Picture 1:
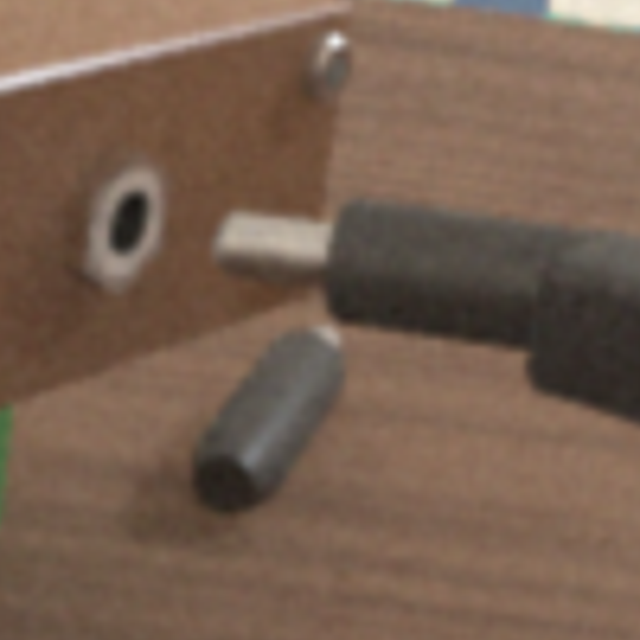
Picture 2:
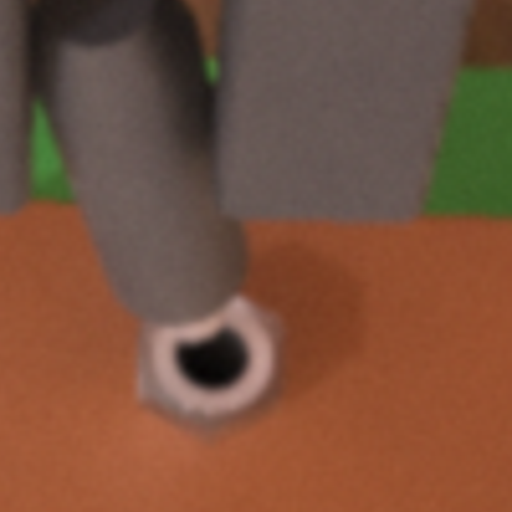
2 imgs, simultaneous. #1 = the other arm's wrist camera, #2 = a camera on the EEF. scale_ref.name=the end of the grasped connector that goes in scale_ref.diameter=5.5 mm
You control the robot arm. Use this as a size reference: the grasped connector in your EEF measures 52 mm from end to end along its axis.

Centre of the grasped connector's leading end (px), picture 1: [224, 243]
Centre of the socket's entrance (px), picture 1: [128, 222]
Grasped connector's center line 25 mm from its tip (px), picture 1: [508, 284]
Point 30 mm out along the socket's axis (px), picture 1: [434, 322]
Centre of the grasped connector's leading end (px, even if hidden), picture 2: [192, 309]
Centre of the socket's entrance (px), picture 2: [212, 356]
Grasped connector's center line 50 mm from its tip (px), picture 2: [102, 12]
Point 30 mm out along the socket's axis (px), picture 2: [245, 169]
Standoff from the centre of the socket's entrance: 8.3 mm
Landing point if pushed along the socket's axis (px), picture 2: [185, 356]
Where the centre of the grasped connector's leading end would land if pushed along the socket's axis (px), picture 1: [143, 217]
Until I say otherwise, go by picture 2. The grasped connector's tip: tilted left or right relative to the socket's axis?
Right
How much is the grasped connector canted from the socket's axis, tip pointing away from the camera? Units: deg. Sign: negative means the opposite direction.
8
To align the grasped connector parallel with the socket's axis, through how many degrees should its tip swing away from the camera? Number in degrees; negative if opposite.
-8
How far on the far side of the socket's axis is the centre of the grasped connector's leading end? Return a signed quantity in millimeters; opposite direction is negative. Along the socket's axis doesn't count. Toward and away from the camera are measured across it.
-0.4
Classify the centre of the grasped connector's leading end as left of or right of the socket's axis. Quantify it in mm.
Left, 2.1 mm
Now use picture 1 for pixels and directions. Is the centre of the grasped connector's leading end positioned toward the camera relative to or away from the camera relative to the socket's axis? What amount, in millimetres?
Away, 2.0 mm
